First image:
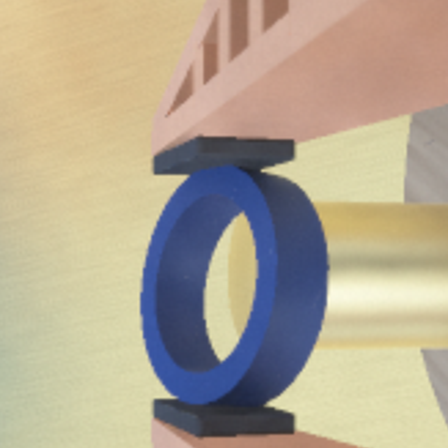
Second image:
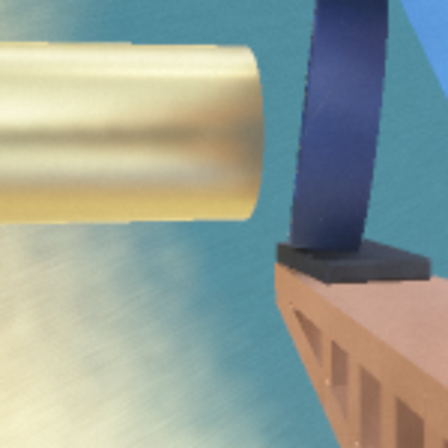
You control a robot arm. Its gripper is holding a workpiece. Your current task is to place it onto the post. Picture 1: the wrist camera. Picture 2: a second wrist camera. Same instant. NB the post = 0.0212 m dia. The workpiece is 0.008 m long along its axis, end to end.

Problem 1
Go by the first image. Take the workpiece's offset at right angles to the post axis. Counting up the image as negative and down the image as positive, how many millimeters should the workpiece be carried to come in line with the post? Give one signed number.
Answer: -2.0 mm
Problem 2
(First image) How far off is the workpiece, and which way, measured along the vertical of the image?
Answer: 2.0 mm toward the bottom
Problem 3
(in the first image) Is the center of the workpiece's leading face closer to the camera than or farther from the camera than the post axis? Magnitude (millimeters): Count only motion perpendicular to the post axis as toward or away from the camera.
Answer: 11.5 mm closer
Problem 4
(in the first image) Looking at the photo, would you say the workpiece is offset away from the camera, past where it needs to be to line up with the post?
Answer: No
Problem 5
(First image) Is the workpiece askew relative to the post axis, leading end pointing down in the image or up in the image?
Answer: down
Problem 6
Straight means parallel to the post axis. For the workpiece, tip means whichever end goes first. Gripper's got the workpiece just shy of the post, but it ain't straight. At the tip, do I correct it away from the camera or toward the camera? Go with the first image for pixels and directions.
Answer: Toward
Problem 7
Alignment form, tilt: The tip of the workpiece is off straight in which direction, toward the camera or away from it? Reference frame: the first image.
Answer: The tip is off straight by 15° away from the camera.
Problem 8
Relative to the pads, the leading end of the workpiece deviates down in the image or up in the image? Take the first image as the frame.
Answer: down
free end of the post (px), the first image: [253, 275]
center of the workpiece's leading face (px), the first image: [253, 290]
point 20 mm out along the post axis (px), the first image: [112, 274]
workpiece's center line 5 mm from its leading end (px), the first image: [221, 285]
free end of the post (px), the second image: [243, 132]
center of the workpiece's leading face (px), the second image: [302, 115]
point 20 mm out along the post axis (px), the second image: [397, 132]
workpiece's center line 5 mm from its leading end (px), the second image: [345, 120]
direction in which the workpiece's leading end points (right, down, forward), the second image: [-0.99, -0.11, -0.01]
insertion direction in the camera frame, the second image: [-0.96, 0.00, -0.27]
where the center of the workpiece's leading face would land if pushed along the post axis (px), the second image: [265, 115]
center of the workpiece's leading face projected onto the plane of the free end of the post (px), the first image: [285, 290]
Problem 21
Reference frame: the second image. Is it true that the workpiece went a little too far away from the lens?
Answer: No
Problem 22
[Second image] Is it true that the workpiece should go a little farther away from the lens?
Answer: Yes
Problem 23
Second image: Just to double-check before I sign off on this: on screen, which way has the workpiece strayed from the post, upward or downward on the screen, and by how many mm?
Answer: Upward, 2.0 mm
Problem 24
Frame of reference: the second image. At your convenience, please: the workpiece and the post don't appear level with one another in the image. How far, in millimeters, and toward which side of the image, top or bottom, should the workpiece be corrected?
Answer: Toward the bottom, 2.0 mm
